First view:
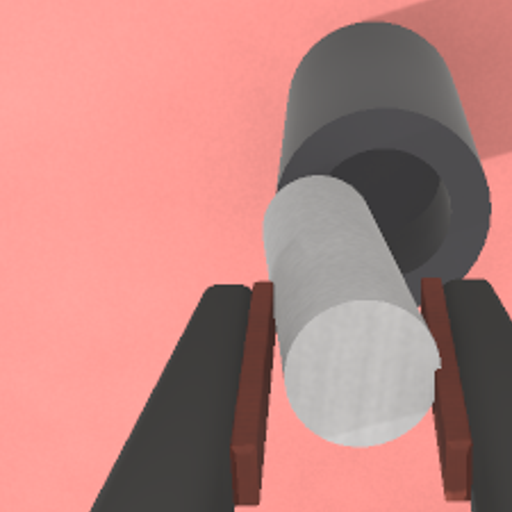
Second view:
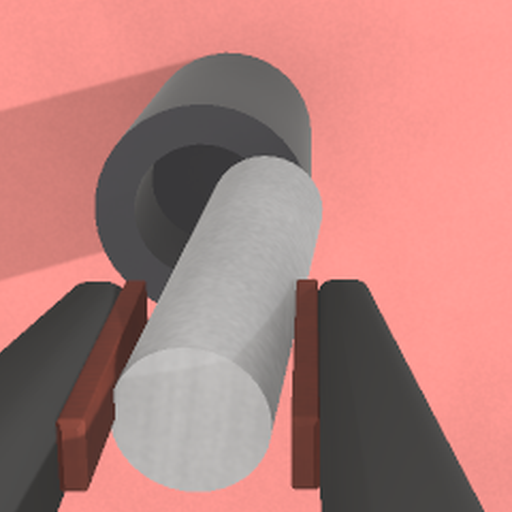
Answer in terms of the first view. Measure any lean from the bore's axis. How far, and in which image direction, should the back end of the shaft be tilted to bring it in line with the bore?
6° to the left

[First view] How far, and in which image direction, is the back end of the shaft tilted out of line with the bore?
6° to the right

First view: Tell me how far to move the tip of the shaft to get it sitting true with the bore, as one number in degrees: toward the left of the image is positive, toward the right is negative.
-6°

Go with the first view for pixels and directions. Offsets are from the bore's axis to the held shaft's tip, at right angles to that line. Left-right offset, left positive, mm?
8.5 mm

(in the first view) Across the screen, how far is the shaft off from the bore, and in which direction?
8.5 mm to the left

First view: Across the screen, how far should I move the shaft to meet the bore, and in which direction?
8.5 mm to the right

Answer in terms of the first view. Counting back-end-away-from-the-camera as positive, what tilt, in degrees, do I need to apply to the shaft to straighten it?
6 degrees

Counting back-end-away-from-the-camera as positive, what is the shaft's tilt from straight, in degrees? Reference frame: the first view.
-6 degrees

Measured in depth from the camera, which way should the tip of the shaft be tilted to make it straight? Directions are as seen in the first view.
Toward the camera

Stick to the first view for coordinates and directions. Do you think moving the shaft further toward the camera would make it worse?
No
